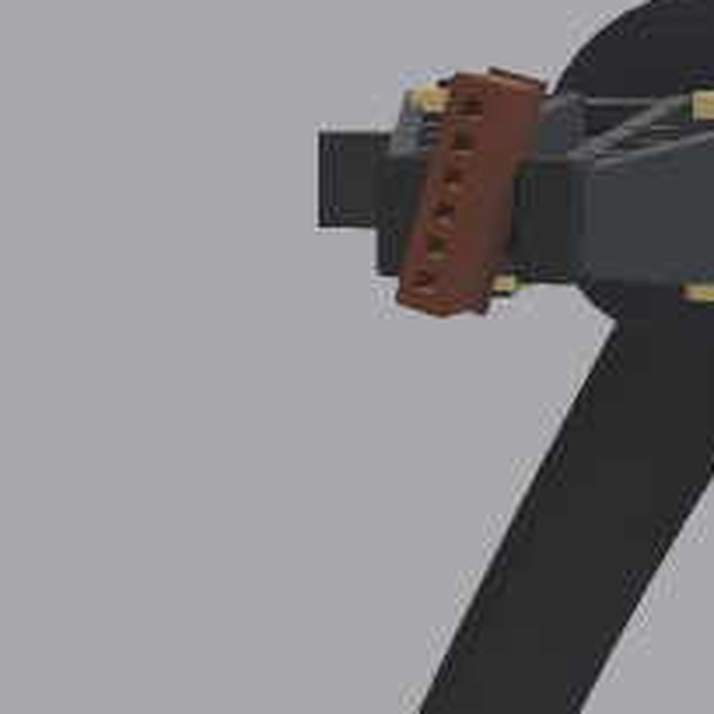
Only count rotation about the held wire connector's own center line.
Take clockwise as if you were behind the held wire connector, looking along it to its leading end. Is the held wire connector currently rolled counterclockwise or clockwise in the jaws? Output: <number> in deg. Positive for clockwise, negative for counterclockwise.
-14
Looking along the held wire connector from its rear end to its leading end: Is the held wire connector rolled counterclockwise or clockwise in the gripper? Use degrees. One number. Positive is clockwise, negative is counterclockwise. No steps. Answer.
-14
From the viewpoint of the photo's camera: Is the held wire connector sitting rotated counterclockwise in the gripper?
No
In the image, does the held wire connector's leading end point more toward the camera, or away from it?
Toward
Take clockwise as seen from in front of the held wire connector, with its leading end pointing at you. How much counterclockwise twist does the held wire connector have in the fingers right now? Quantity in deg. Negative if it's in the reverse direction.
-14
